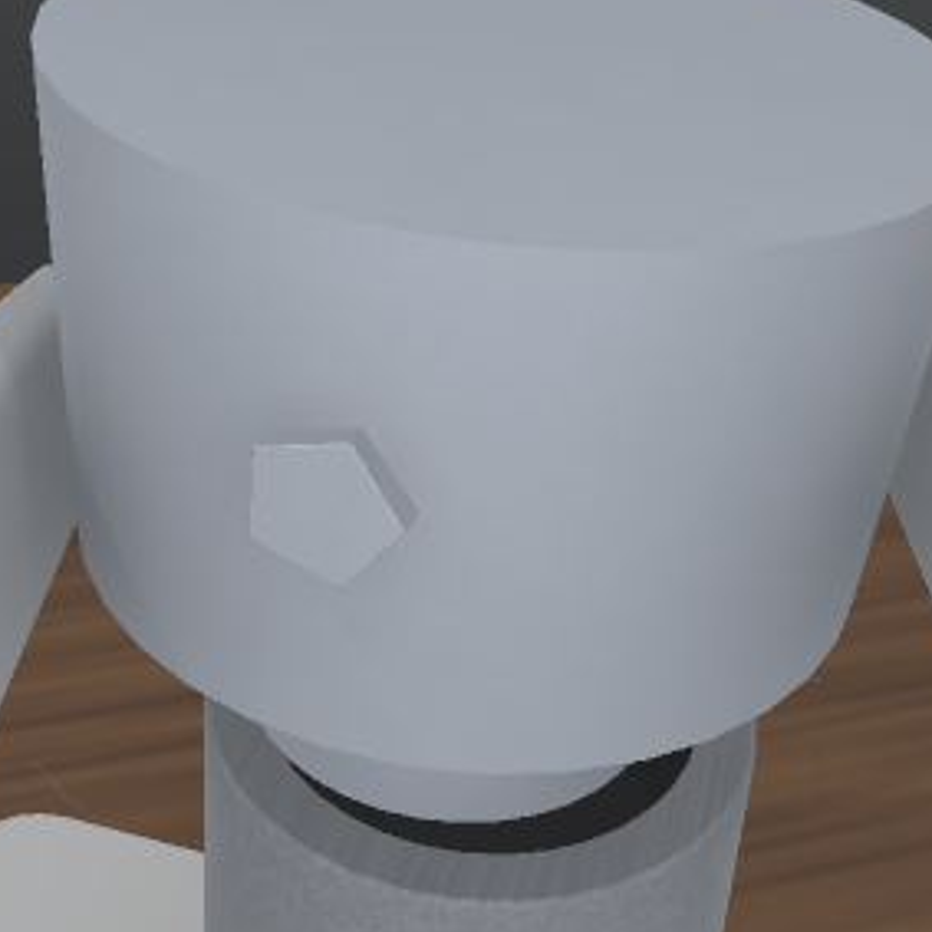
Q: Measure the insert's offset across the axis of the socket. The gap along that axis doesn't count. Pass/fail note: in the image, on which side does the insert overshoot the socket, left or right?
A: Left
